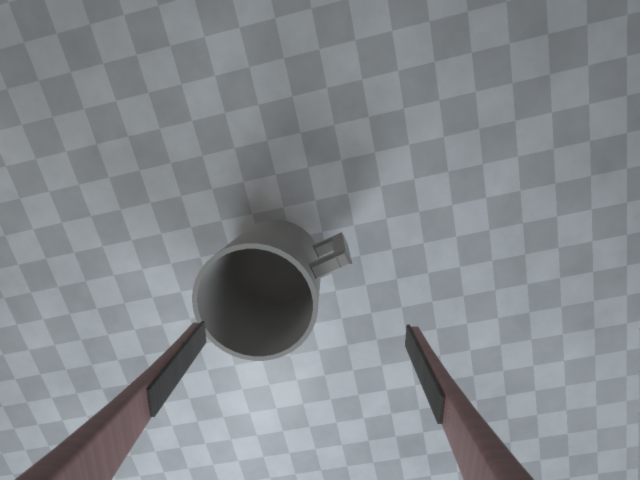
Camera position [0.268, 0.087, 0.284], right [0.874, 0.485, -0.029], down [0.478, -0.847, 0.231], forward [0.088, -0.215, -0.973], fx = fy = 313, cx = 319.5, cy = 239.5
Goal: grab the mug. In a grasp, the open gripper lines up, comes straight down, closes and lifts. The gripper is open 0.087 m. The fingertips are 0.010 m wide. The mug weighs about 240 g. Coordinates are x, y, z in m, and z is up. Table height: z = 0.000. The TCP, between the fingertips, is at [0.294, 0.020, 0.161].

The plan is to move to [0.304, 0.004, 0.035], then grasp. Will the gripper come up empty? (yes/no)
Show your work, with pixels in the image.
Open fingertips: [266, 274] and [369, 276]
Their height above the table: 0.035 m
Way in: clear.
The fingers overlap it by 0.056 m from their tips.
Width at the pads: 0.003 m
Once gripped, the pads press on it head-on.
Weight: about 240 g
Center of mass: [275, 274], 0.035 m horizontally from the middle of where it's gripped
The pads can hold that.
Answer: no
